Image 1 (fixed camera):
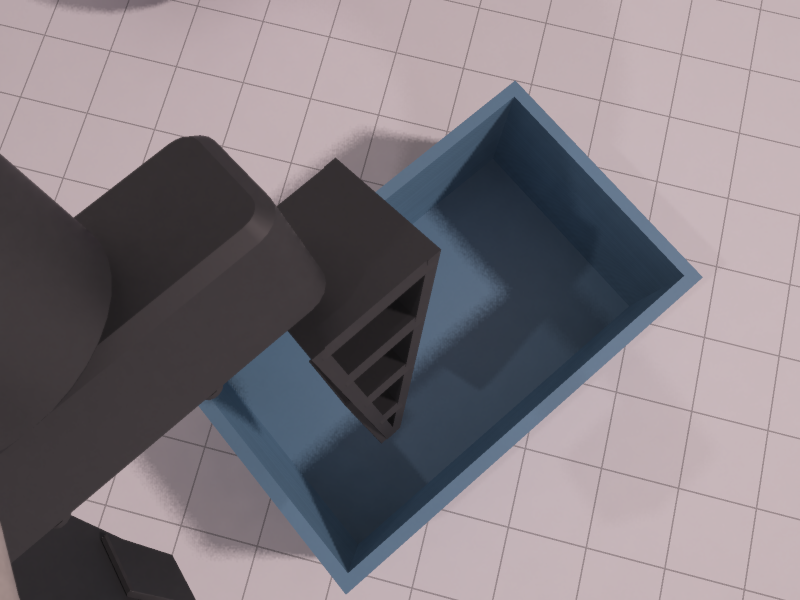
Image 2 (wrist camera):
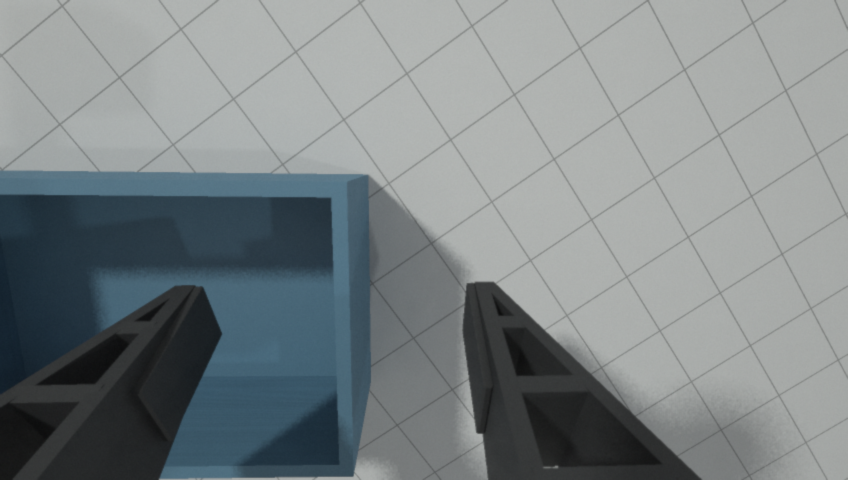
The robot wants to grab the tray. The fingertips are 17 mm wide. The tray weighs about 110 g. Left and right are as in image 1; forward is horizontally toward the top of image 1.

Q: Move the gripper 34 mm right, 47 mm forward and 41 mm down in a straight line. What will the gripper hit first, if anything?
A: The tray
